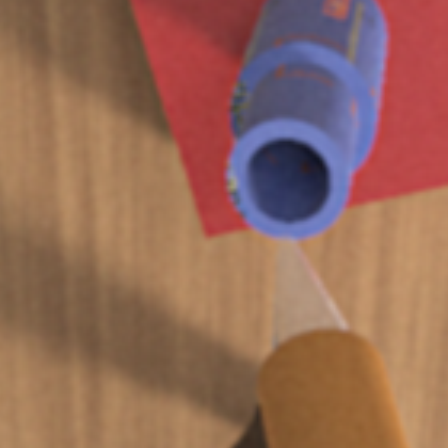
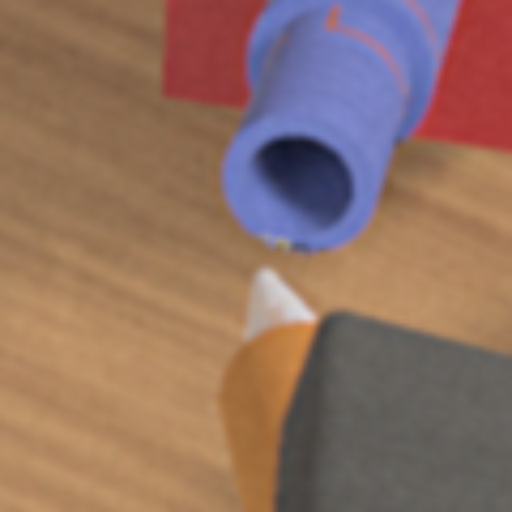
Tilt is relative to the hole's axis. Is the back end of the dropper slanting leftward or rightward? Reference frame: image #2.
It slants rightward.
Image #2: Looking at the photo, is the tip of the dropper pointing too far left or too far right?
It's pointing too far left.
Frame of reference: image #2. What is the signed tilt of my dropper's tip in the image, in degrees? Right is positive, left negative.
-14°
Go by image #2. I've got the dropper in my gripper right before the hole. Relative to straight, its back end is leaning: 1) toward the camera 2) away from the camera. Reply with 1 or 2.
1
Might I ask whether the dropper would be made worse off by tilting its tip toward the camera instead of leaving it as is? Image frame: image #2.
No
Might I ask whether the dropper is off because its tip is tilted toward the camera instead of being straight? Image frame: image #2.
No
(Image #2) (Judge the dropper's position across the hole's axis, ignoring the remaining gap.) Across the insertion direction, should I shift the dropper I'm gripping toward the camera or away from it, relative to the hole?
I should shift it away from the camera.
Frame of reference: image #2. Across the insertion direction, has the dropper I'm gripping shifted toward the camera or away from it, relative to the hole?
It has shifted toward the camera.
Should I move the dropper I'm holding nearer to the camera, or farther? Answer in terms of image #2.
I should move it farther.
